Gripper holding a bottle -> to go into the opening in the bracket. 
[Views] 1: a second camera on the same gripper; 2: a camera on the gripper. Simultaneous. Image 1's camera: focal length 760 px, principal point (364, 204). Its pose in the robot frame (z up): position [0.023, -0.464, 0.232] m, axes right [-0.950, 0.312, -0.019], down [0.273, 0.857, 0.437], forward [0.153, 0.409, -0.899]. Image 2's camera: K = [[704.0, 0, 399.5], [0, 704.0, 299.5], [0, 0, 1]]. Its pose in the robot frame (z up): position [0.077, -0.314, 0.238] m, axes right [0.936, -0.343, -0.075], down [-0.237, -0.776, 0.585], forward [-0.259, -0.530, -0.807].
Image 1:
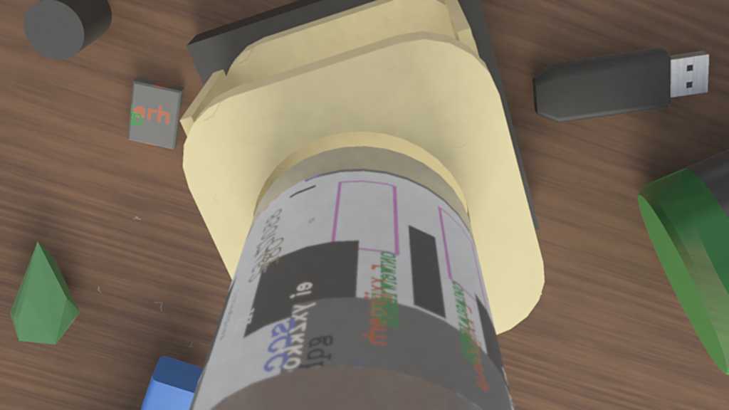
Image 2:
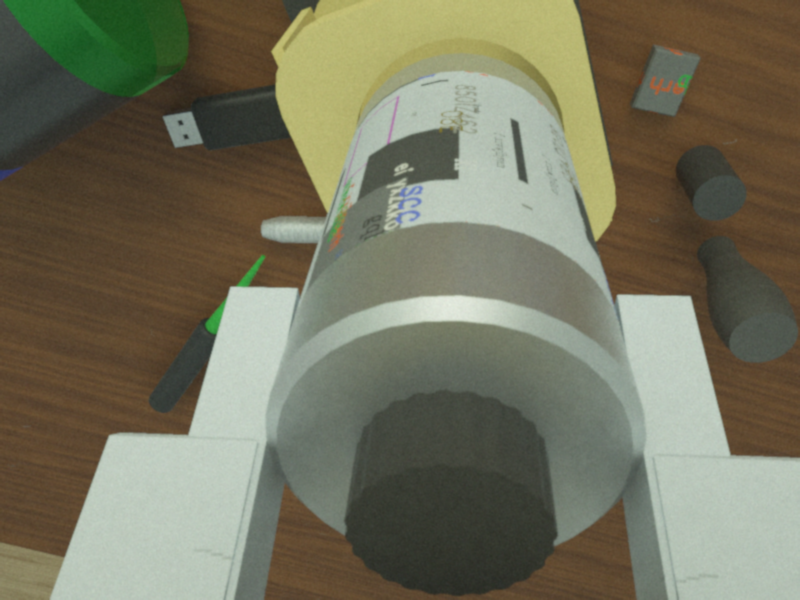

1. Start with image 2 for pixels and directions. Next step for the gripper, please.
It's lined up and straight, so guide it straight in.
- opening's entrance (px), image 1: (361, 234)
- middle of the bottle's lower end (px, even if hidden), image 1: (361, 246)
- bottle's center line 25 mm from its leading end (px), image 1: (358, 305)
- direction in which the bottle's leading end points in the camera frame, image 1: [0.02, -0.44, 0.90]
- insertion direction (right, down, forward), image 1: [0.02, -0.44, 0.90]
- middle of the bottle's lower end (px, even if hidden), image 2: (457, 156)
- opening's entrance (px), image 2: (458, 144)
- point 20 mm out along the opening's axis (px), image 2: (457, 179)
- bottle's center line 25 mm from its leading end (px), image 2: (456, 205)
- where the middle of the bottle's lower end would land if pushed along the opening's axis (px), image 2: (457, 146)
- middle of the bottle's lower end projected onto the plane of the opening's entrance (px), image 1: (362, 232)
